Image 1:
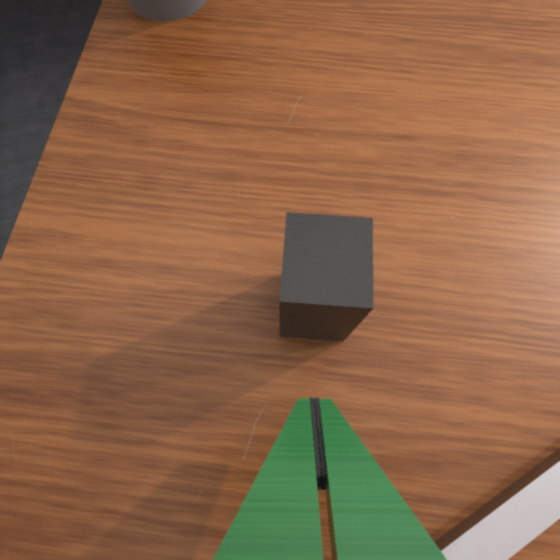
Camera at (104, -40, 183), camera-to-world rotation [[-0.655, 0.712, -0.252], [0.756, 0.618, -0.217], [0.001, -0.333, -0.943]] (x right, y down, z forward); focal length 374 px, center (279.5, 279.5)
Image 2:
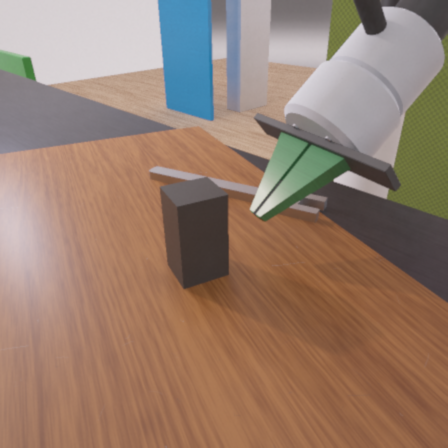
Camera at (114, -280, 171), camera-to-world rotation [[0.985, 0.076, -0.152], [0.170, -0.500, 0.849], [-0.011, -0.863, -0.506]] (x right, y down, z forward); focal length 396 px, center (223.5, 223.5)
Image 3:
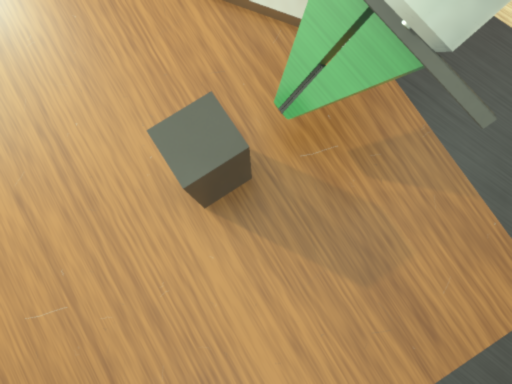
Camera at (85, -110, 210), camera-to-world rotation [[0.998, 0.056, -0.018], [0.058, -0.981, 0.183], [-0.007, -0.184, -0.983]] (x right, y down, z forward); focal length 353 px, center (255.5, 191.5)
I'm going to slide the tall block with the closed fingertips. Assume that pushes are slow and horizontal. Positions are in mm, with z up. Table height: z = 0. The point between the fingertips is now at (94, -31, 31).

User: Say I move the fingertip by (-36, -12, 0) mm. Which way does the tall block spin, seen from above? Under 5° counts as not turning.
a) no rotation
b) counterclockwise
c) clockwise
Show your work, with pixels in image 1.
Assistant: The push goes from (313, 403) to (345, 314).
In image 1, it goes mostly up.
The center of mass is at (319, 286).
The push's line passes right of the center of mass.
Pushing up, right of the center of mass, turns it counterclockwise.
Answer: b

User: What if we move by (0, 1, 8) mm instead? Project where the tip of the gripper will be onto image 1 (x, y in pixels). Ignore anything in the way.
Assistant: (317, 405)

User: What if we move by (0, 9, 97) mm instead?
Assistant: (428, 433)

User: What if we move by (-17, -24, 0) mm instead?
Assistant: (293, 330)

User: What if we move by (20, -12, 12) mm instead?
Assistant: (252, 424)

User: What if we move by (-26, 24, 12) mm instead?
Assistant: (415, 390)
